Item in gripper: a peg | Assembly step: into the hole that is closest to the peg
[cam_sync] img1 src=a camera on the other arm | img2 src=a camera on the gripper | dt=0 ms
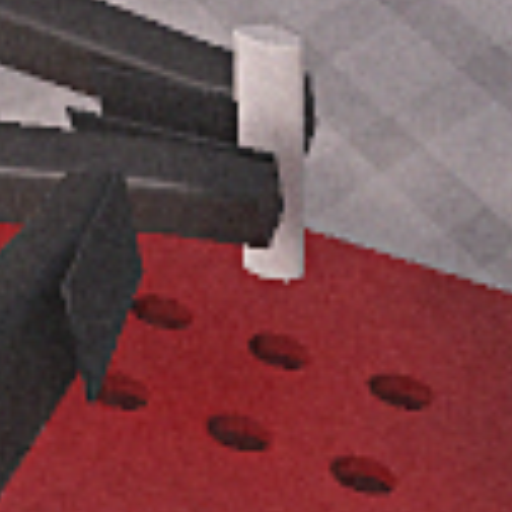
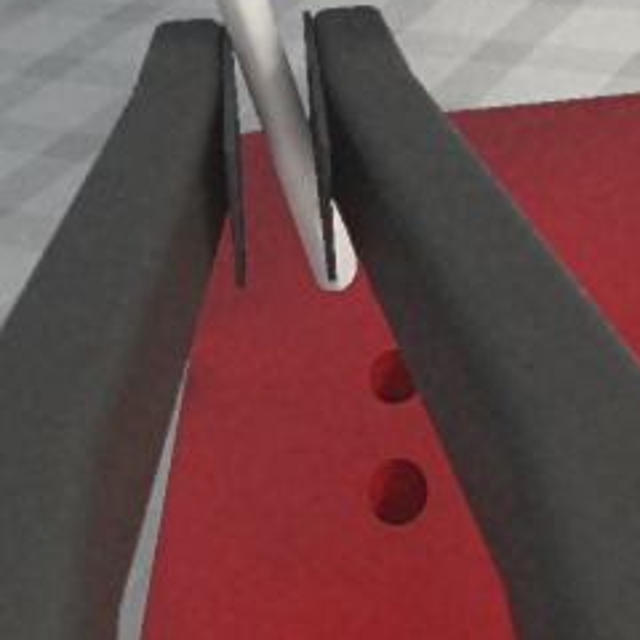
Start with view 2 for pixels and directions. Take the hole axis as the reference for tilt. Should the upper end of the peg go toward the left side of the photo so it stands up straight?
No
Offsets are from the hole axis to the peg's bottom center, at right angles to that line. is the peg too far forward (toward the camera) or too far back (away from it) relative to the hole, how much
too far forward, 2.0 mm
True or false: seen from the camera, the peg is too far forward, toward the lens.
True
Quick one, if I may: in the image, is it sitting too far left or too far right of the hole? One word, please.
left
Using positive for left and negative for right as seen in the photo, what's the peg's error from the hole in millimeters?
+6.0 mm
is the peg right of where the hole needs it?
no
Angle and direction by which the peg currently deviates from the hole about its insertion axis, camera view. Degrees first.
5° counterclockwise
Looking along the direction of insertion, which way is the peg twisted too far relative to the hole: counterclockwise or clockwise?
counterclockwise
